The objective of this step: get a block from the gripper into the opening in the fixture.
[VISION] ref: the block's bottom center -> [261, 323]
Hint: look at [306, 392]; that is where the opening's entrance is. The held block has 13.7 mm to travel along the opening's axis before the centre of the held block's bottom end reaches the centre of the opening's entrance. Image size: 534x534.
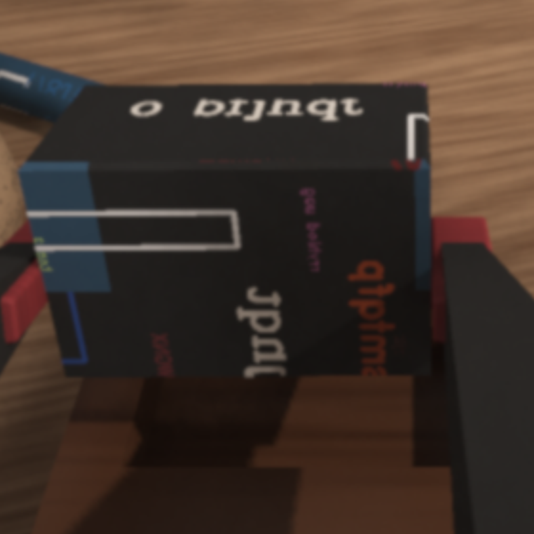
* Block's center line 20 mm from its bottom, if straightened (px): [248, 251]
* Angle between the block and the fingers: 79°
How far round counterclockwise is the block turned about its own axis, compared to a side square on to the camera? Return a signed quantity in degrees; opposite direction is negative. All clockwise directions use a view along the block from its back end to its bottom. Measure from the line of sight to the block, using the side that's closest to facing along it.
-13
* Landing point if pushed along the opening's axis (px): [269, 366]
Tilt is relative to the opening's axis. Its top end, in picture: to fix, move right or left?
left
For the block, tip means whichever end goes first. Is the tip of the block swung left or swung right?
It's swung left.
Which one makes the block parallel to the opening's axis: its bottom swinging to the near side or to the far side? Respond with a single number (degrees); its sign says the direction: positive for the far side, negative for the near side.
13
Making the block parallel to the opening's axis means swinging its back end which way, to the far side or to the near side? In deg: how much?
13° to the near side
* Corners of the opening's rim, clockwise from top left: [158, 326], [467, 326], [475, 467], [120, 467]
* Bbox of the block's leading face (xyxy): [74, 276, 425, 377]
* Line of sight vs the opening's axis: 30°
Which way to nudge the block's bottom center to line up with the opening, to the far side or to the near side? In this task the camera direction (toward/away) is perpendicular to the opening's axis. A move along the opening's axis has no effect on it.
Near side
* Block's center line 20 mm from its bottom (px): [252, 231]
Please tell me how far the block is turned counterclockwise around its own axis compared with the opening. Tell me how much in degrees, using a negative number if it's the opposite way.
0
